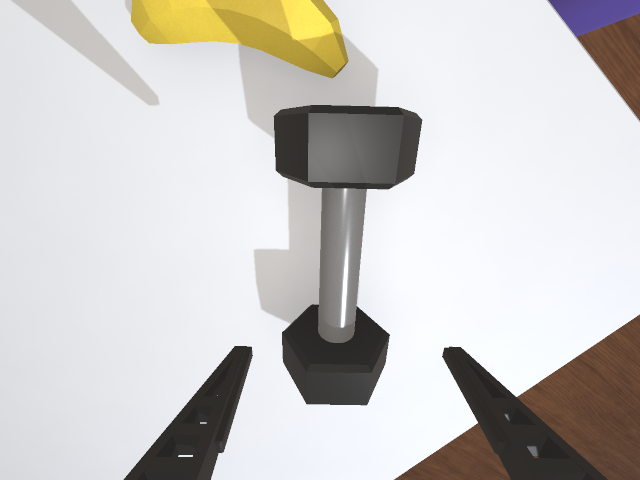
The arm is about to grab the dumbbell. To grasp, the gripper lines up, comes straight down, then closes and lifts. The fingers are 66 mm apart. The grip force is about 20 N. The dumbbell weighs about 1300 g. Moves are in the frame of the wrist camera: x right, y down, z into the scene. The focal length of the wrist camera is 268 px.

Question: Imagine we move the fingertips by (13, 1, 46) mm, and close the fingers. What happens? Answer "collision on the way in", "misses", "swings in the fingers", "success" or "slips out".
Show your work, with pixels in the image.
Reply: Open fingertips: (300, 316) and (427, 316)
Their height above the table: 60 mm
Way in: clear.
Between the pads: nothing. They close 17 mm short of it.
Answer: misses

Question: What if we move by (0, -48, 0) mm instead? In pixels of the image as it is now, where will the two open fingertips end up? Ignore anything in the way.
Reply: (252, 212) and (442, 213)

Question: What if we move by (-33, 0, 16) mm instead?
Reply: (180, 334) and (342, 335)

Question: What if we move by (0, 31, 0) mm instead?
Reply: (252, 438) and (442, 439)
